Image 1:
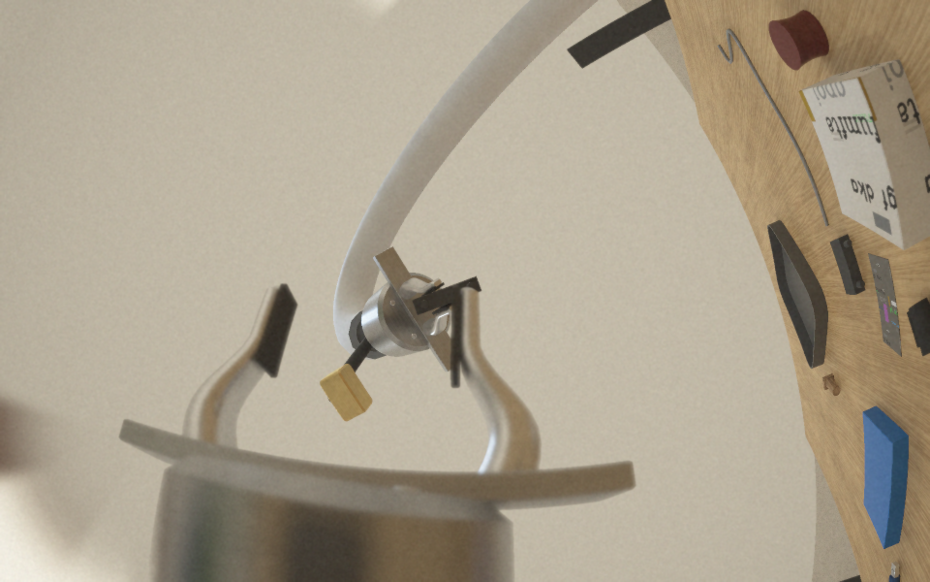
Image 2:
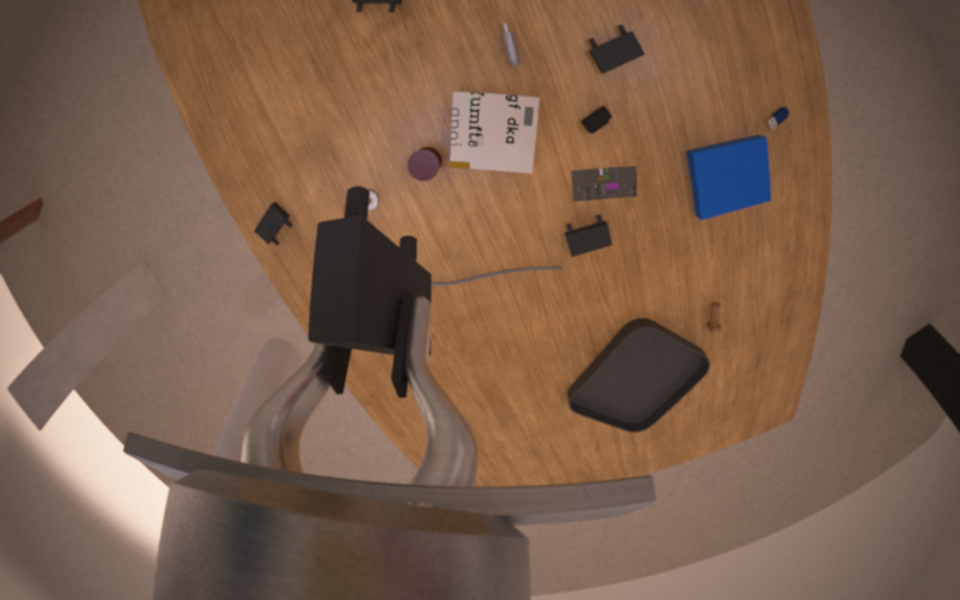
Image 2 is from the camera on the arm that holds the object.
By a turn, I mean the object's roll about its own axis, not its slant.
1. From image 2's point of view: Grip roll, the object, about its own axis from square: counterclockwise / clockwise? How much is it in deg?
Counterclockwise, 12 degrees
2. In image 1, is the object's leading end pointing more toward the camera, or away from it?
Toward
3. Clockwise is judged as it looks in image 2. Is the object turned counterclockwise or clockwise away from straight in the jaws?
Counterclockwise
